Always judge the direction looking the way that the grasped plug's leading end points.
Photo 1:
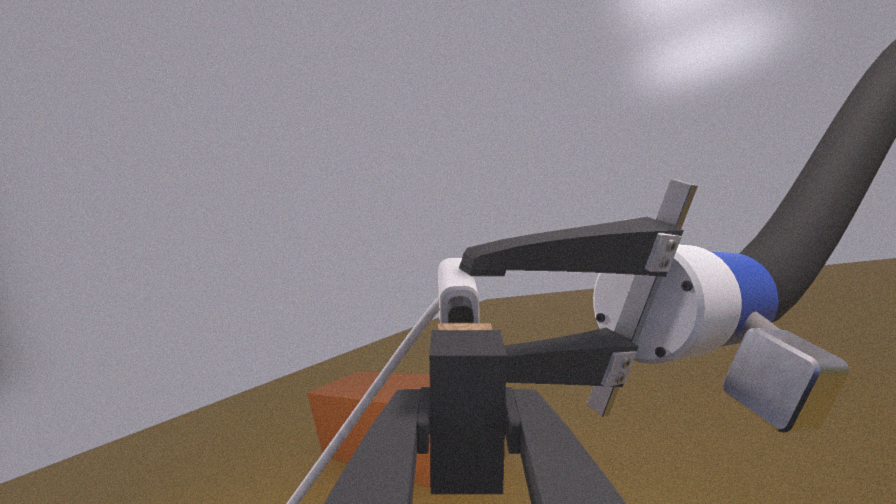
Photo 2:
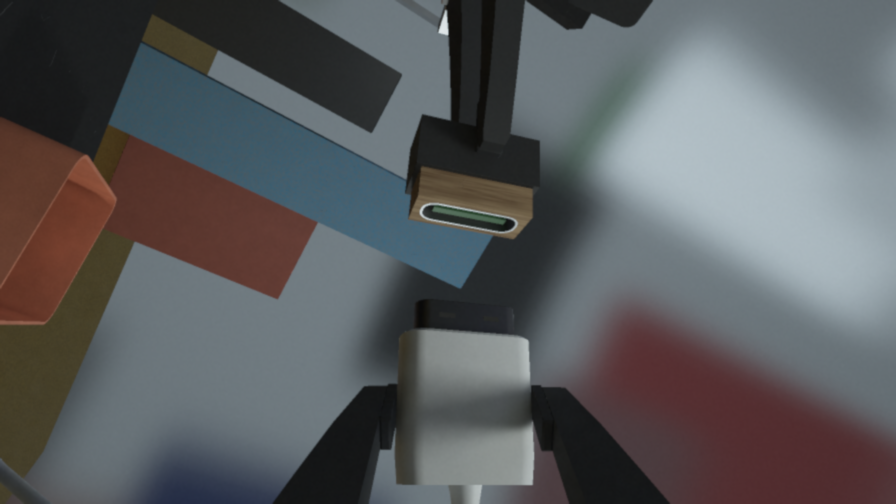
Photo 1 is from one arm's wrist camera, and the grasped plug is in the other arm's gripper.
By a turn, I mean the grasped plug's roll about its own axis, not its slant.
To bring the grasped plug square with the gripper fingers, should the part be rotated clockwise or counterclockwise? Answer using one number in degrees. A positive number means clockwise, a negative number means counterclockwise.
-17

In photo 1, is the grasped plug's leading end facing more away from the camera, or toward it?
toward

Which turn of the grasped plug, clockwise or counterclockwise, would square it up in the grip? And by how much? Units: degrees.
counterclockwise, 17°
